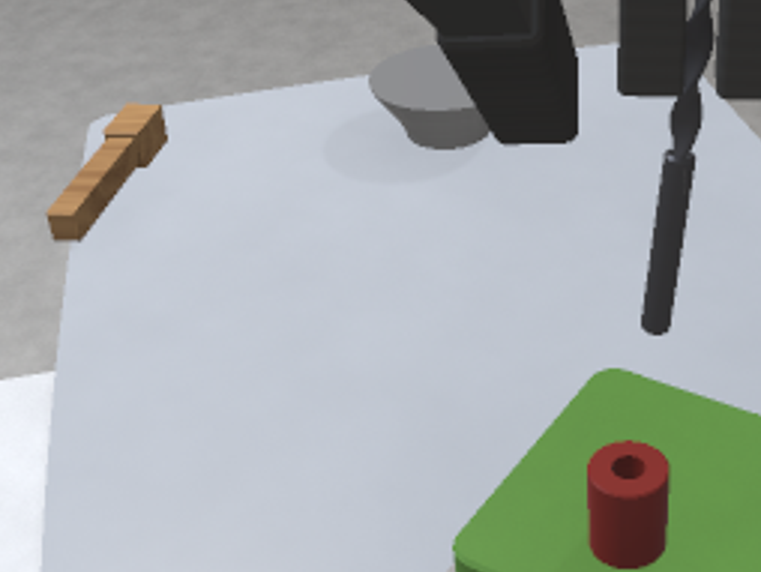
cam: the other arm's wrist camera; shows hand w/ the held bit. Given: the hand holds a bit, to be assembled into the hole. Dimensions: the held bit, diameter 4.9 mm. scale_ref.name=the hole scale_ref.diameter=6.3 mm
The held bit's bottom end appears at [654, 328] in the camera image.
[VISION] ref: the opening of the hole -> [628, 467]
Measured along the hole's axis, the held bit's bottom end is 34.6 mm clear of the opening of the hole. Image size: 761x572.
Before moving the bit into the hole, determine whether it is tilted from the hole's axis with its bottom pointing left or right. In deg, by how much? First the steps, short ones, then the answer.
Bottom at [654, 328]
50 mm back along its center line: [696, 44]
If it were straight, that would be at [665, 48]
The difference has a component of 31.1 px right
At about 6.98 px/mm, that's 31.1 / 6.98 = 4.5 mm
Its upper end leans asin(4.5 / 50) = 5° that way, so its bottom points left
Final answer: left, 5°
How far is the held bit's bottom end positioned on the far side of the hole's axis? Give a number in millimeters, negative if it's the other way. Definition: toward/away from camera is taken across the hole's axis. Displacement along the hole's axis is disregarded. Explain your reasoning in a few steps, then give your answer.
Bottom at [654, 328], hole at [628, 467]
Gap along the axis ≈ 34.6 mm
Pushed straight in, it lands at [649, 477]
Its miss has a component of 9.6 px closer to the camera
Scale that way ≈ 3.8 px/mm
Offset = 9.6 / 3.8 = 2.5 mm
Final answer: -2.5
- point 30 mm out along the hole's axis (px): [631, 340]
